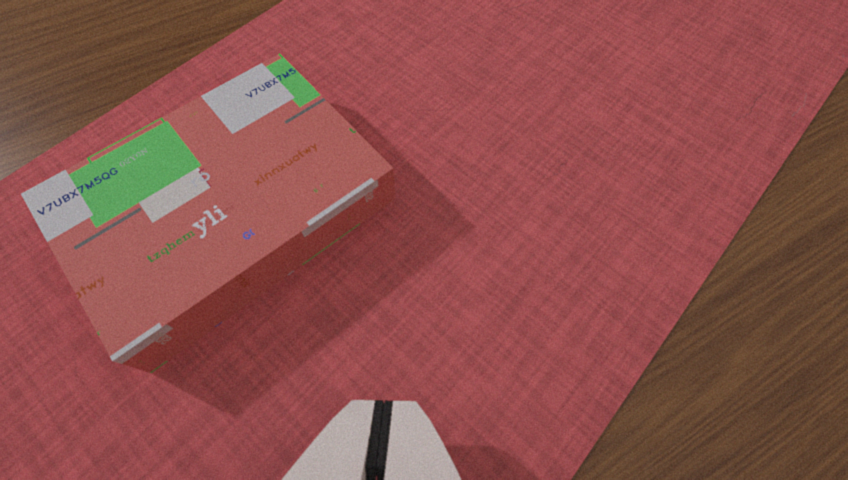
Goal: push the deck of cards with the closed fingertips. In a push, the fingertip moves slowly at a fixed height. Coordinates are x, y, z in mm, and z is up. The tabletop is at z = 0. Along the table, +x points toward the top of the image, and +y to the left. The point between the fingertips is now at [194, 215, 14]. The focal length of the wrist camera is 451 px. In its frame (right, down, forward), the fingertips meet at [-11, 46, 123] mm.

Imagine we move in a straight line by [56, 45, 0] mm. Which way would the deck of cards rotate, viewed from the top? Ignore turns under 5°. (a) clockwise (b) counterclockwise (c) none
c
